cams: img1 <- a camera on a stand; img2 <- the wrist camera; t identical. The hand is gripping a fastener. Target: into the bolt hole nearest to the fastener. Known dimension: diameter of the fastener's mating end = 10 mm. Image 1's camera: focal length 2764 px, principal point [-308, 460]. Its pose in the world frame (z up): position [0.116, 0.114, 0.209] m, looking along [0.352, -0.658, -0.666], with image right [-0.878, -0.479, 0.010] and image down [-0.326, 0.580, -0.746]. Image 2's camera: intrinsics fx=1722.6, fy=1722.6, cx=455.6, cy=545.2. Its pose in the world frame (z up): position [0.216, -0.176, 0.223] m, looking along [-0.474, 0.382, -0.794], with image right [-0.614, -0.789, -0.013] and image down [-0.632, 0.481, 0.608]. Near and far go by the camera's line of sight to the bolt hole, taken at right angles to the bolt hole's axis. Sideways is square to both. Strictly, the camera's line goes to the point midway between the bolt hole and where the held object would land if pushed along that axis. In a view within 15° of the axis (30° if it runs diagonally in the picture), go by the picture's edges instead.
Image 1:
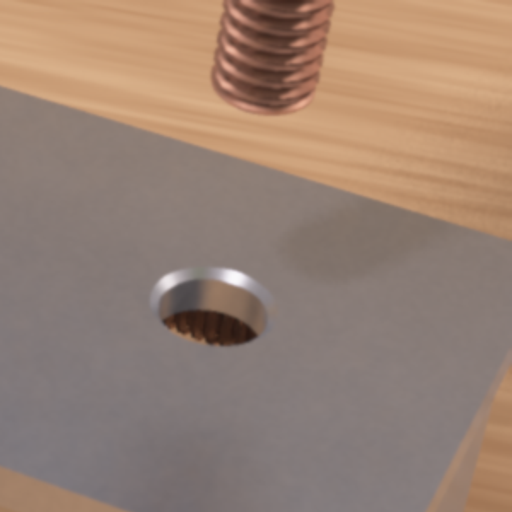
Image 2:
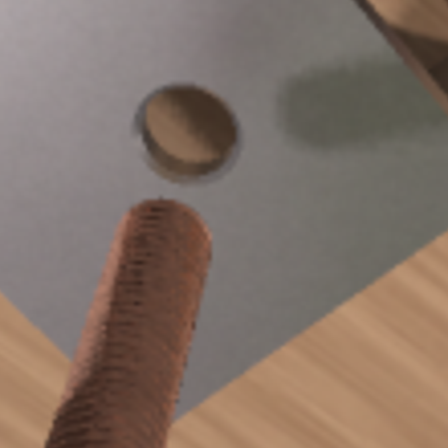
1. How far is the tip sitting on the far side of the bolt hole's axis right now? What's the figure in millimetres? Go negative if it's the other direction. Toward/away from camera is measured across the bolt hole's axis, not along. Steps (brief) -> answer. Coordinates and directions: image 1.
Image 1: tip at [262, 88], bolt hole at [213, 306]
Image 2: tip at [165, 240], bolt hole at [187, 135]
Let g be the gap along the axis, d the offset away from image 1's camera, and s the offset to the right in image 1
s ≈ 1.0 mm
In image 1 it looks 20.6 mm out along the axis: 0.79 g + 0.61 d = 20.6
In image 2 it looks 10.6 mm out along the axis: 0.43 g - 0.87 d + 0.24 s = 10.6
Solving: g = 25.5 mm, d = 0.7 mm
Final answer: 0.7

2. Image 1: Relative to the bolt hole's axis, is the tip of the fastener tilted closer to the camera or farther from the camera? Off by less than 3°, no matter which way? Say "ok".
ok
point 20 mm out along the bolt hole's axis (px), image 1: [242, 139]
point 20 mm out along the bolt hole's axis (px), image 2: [161, 215]
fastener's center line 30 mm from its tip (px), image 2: [120, 399]
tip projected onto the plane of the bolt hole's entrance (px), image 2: [198, 135]
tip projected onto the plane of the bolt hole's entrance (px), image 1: [224, 303]

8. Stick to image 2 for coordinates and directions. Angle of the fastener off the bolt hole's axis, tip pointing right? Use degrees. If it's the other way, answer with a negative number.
-1
